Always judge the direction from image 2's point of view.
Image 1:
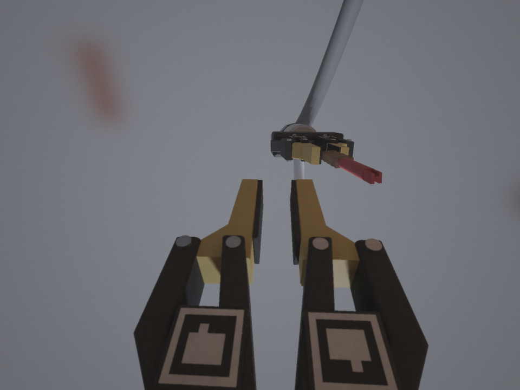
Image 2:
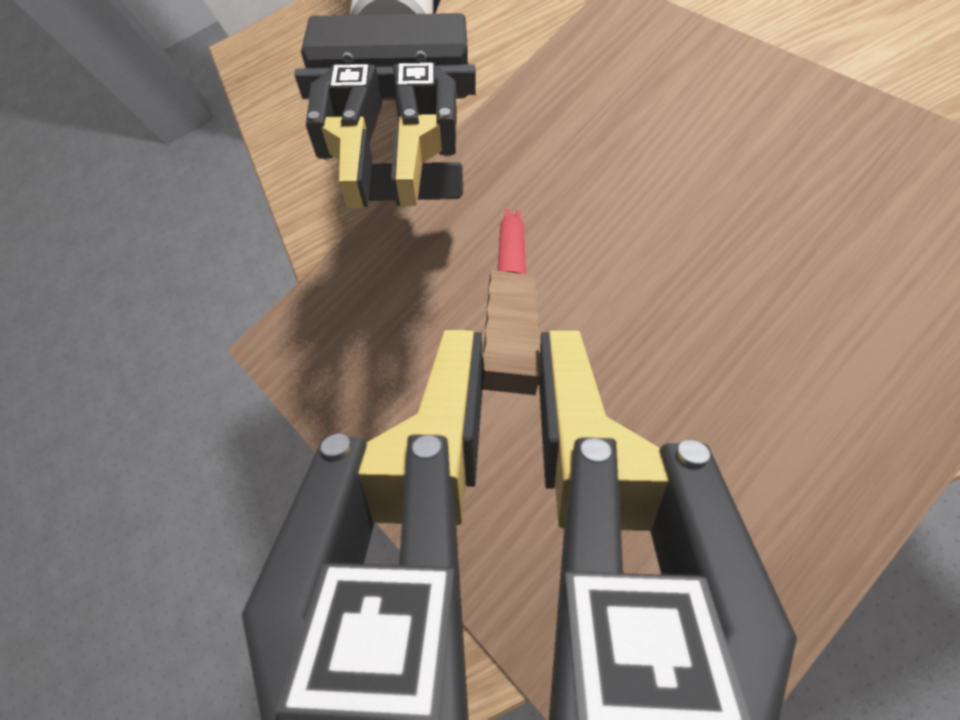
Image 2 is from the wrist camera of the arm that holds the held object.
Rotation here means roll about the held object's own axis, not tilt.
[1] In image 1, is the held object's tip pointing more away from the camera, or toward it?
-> toward

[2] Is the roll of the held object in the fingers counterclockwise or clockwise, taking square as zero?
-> clockwise
